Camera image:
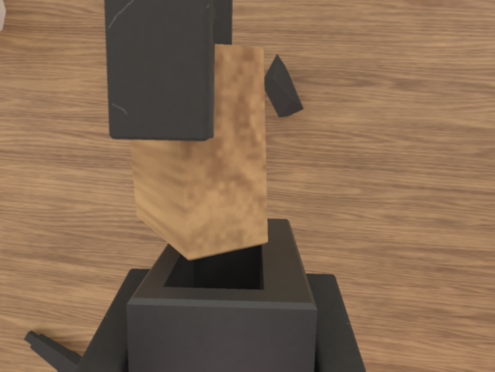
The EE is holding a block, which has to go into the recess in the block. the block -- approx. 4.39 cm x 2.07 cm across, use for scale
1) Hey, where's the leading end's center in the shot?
(194, 229)
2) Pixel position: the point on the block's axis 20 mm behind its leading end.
(190, 157)
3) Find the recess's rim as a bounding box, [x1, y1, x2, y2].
[162, 229, 264, 289]
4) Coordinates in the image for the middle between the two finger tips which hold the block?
(189, 132)
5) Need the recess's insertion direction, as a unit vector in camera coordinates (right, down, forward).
[-0.02, 0.98, 0.17]
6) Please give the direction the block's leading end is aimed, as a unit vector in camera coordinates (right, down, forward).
[0.03, 0.98, 0.19]
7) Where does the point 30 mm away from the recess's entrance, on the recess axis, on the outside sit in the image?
(223, 144)
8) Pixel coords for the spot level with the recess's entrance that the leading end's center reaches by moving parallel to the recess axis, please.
(194, 251)
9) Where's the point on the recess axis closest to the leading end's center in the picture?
(222, 231)
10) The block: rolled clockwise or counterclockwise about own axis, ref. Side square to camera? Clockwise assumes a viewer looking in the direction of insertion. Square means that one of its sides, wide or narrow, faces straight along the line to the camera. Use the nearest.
Counterclockwise
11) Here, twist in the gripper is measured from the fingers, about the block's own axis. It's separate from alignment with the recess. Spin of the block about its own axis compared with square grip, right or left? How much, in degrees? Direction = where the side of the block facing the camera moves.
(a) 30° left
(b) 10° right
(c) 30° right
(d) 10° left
c
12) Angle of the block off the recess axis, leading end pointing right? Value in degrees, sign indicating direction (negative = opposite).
+3
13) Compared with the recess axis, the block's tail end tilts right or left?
Left
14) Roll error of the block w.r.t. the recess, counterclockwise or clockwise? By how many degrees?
Counterclockwise, 30°
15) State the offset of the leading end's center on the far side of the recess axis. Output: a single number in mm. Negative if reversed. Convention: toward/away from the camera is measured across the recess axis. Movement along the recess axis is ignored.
+2.0
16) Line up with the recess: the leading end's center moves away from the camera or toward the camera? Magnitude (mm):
Toward, 2.0 mm
